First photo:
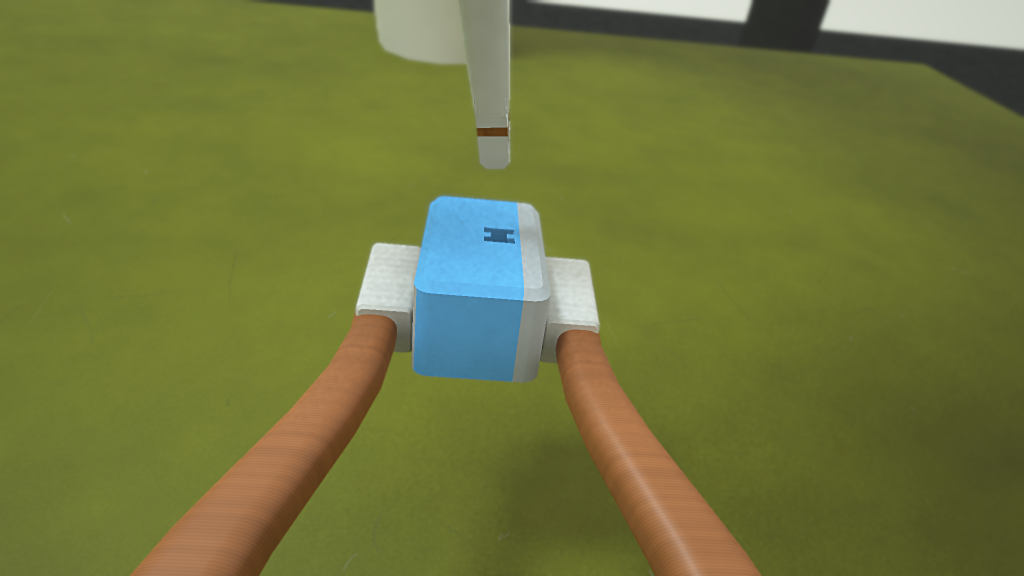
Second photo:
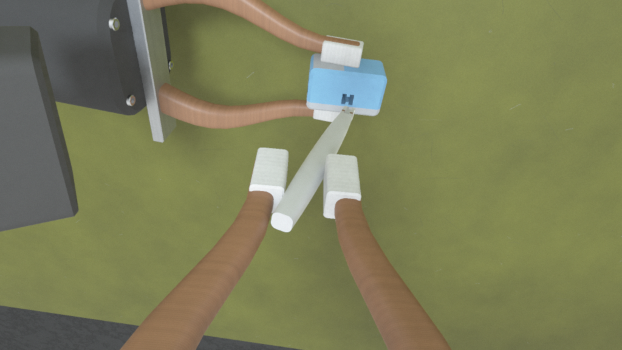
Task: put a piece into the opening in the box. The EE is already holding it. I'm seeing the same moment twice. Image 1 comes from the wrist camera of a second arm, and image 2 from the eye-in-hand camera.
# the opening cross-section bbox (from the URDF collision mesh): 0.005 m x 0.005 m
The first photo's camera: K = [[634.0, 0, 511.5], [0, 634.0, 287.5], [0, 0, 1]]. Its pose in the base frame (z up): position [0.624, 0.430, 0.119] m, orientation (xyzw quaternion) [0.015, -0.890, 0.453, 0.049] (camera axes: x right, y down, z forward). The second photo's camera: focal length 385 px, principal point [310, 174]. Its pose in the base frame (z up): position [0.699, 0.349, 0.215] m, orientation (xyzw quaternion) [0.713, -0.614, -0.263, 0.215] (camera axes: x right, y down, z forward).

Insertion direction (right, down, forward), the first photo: [-0.11, 0.85, 0.51]
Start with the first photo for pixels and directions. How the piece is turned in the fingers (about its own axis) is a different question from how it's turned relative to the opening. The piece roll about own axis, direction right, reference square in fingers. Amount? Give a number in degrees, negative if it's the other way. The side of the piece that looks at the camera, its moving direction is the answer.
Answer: -6
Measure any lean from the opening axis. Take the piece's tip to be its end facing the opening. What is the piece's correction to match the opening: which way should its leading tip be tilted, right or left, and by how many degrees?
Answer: Left, 8 degrees
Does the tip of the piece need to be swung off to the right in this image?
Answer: No.
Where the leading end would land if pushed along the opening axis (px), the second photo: [348, 96]
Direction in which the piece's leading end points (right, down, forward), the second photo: [0.28, -0.47, 0.84]
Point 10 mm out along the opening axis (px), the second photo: [348, 111]
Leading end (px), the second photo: [349, 110]
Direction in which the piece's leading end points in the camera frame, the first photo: [0.04, 0.68, 0.74]
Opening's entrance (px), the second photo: [347, 99]
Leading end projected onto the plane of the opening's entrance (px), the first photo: [489, 234]
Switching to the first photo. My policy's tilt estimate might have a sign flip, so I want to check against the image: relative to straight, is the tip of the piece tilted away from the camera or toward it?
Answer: The tip is tilted away from the camera.
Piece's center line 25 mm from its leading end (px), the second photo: [335, 134]
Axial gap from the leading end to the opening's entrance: 12.0 mm
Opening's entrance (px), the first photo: [499, 235]
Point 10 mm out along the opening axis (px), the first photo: [505, 177]
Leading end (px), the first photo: [496, 163]
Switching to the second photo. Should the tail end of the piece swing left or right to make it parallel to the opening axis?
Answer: Right
